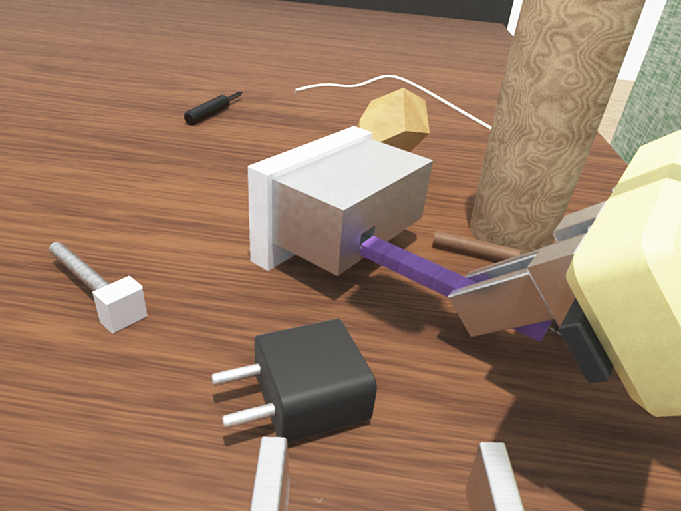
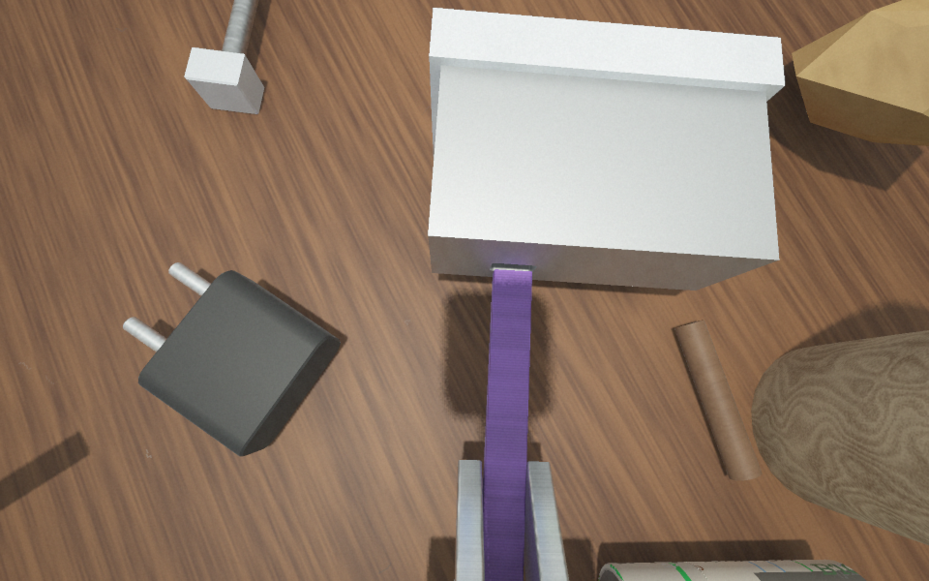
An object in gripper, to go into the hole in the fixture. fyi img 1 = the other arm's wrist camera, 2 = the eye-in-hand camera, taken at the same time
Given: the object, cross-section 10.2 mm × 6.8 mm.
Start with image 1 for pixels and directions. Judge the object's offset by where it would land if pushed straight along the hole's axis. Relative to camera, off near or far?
Far

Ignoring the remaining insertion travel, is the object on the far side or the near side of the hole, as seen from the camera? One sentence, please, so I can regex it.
It is on the far side.

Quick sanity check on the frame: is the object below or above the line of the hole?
Below

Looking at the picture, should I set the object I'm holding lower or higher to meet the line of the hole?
higher

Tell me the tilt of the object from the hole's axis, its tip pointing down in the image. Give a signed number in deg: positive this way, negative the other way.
0

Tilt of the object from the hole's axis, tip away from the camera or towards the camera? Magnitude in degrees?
0°

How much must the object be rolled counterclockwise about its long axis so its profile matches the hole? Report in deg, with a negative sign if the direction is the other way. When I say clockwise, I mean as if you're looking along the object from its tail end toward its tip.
-2
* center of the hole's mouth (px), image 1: (367, 237)
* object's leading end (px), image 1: (367, 245)
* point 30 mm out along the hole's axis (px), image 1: (422, 262)
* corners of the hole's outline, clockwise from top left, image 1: (361, 234), (375, 225), (373, 239), (359, 249)
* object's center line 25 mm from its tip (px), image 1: (412, 266)
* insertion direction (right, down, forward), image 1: [-0.79, -0.39, 0.48]
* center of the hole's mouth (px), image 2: (512, 268)
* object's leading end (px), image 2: (512, 273)
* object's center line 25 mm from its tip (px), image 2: (508, 366)
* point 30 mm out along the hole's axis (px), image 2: (508, 385)
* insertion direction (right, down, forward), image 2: [0.06, -0.98, 0.20]
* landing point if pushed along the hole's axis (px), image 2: (512, 272)
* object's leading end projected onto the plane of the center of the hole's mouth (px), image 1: (367, 245)
